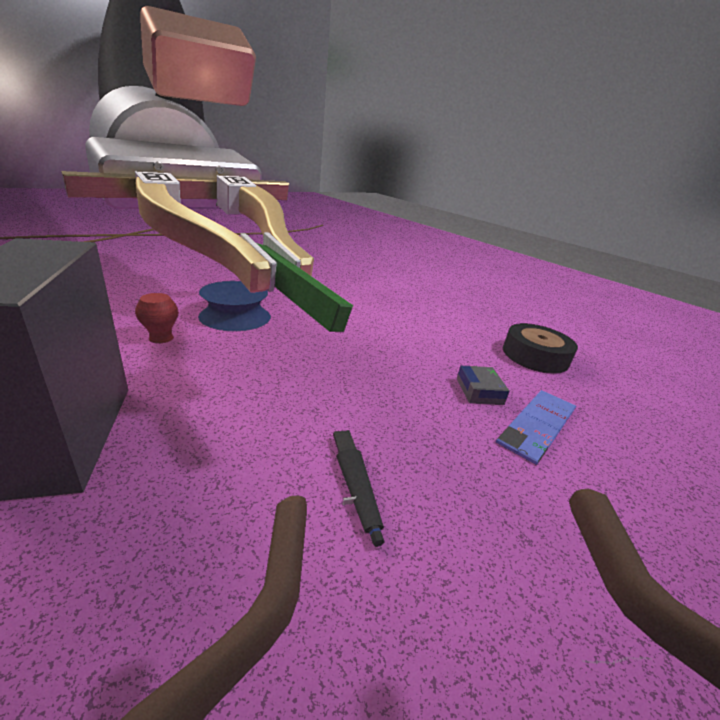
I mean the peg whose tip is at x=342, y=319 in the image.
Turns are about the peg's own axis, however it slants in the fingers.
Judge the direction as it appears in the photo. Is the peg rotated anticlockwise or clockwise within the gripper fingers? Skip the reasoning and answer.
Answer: clockwise
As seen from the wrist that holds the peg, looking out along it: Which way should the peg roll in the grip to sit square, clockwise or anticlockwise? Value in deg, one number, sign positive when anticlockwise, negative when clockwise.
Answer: -14
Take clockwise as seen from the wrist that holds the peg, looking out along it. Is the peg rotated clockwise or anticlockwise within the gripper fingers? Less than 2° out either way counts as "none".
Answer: anticlockwise
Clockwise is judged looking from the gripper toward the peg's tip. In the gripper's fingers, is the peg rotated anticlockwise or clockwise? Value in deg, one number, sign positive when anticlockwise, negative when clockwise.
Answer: 14
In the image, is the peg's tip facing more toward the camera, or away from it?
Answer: toward
